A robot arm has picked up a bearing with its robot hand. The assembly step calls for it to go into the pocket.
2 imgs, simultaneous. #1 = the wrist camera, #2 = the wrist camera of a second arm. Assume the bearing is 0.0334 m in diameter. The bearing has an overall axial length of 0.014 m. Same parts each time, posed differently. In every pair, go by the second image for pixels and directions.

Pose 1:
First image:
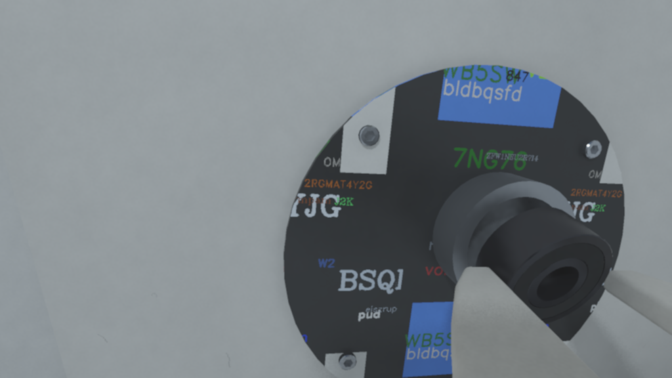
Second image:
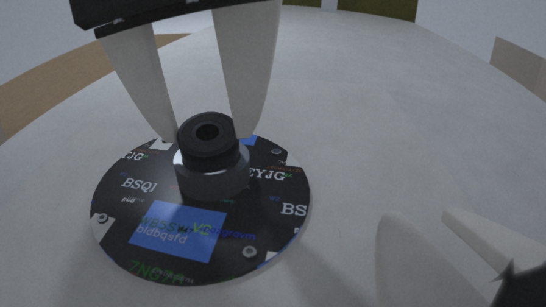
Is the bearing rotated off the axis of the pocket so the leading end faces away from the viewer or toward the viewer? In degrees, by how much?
away, 15 degrees

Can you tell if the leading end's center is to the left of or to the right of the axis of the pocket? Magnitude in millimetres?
left, 0.1 mm

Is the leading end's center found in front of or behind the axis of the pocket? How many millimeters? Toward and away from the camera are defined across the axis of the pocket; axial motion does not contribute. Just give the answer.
behind, 0.3 mm
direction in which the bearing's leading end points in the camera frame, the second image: [-0.05, 0.65, 0.76]

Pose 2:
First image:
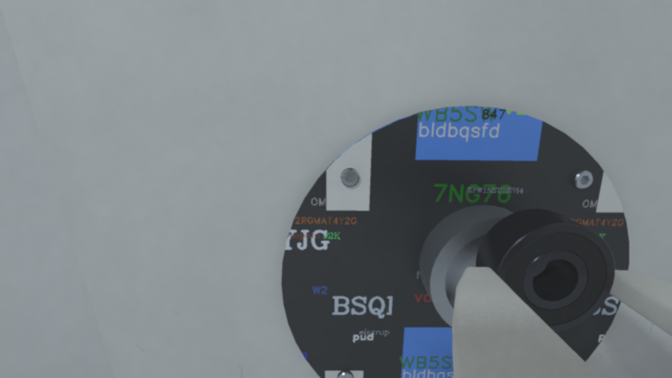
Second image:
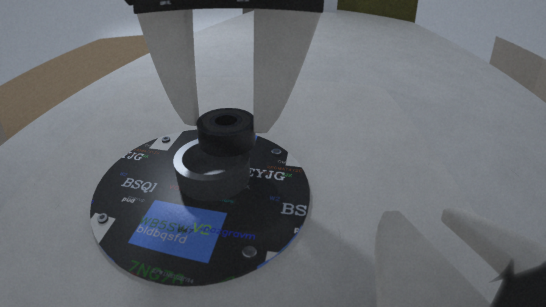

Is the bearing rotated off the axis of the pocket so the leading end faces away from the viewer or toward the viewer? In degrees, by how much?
0 degrees

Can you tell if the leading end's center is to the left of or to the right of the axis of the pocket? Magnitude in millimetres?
right, 10.0 mm

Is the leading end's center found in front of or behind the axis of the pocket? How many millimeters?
behind, 6.7 mm
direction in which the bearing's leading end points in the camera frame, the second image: [-0.03, 0.83, 0.56]

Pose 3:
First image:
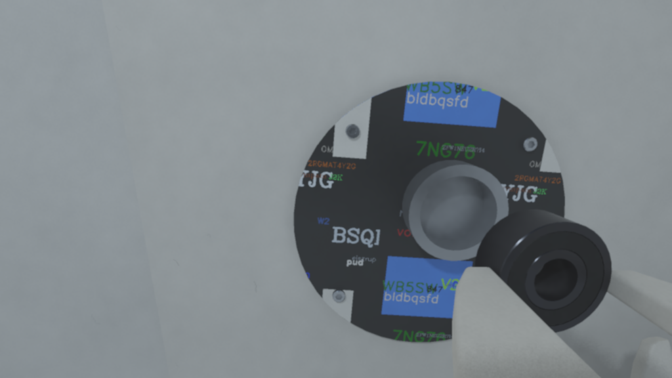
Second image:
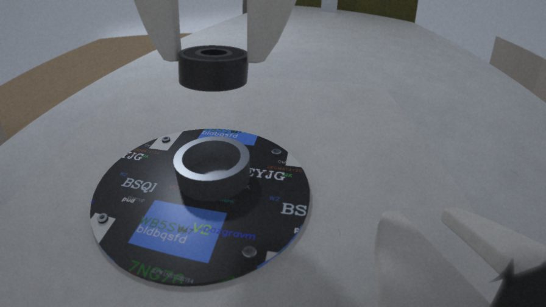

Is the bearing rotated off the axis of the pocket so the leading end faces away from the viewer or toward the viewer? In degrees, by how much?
0 degrees

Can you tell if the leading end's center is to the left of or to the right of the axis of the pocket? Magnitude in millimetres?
right, 4.2 mm

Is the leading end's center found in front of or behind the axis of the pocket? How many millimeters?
in front, 2.7 mm
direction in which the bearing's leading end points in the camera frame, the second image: [-0.11, 0.83, 0.54]
